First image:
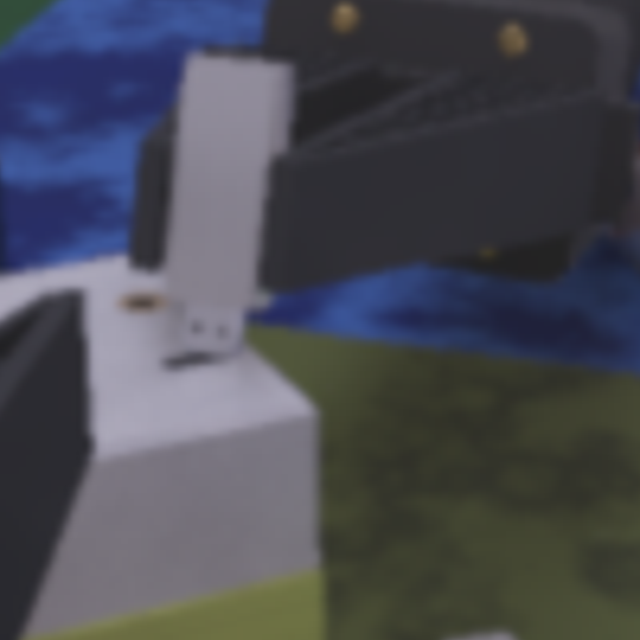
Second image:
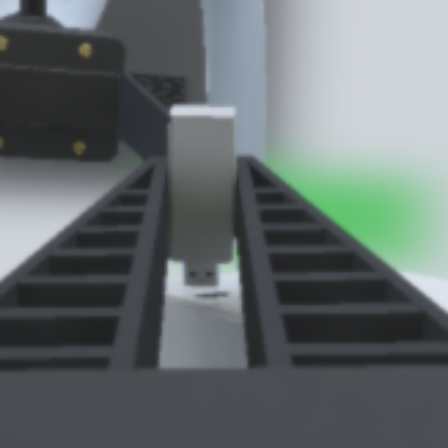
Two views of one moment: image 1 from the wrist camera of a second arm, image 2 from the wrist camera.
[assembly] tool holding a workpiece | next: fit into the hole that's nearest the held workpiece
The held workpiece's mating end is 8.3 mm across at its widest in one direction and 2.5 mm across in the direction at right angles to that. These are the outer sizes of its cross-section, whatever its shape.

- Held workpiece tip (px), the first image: (210, 352)
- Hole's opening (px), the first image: (195, 359)
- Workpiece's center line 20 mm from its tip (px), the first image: (225, 208)
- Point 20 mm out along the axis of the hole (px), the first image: (190, 225)
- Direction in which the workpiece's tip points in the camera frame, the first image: [-0.11, 0.98, 0.16]
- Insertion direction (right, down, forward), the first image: [-0.01, 0.90, 0.44]
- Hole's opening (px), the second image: (213, 295)
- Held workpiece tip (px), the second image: (201, 284)
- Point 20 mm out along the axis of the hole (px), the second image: (217, 205)
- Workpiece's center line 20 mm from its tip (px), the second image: (202, 202)
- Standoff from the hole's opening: 2 mm
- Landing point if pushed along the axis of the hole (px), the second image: (201, 293)
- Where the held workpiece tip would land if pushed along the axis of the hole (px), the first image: (210, 365)
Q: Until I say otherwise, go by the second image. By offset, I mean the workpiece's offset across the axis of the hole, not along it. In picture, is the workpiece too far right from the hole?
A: No
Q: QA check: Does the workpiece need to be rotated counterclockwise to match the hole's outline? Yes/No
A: Yes
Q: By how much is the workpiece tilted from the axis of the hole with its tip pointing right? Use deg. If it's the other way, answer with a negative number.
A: 2
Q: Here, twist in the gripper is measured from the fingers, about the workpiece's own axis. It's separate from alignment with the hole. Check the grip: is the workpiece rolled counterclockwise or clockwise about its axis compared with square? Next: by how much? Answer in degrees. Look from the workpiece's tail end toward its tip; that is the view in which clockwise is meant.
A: Hard to tell from this view: probably between 22° clockwise and 13° counterclockwise. I'd look again from closer, or from another side.
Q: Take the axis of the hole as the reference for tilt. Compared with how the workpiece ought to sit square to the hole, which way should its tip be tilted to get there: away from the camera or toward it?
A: Toward it
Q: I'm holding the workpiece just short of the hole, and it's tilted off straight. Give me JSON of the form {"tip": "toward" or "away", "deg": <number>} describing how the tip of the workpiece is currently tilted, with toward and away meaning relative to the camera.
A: {"tip": "away", "deg": 17}
